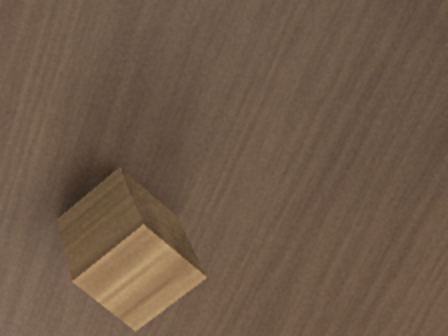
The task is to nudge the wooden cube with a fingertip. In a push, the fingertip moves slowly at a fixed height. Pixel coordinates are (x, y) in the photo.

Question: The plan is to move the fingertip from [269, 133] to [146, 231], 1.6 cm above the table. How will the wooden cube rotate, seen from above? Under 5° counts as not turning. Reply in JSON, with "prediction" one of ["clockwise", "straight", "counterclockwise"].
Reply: {"prediction": "straight"}
